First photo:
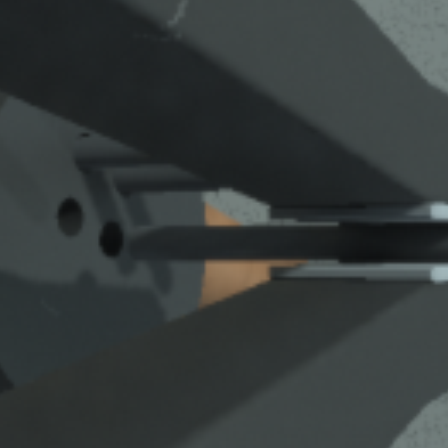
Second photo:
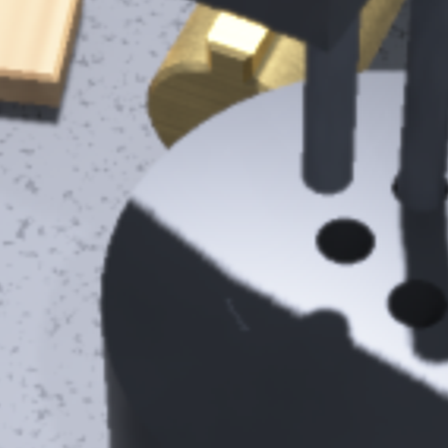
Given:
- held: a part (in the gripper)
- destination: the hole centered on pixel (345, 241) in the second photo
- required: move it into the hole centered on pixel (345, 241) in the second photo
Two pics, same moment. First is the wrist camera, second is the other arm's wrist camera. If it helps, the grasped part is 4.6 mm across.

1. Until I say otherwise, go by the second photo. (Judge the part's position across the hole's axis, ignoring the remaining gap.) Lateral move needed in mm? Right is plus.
1.9 mm

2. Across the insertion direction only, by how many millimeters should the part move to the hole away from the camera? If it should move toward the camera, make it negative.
+3.2 mm

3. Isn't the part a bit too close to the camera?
Yes

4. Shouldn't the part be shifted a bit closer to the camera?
No
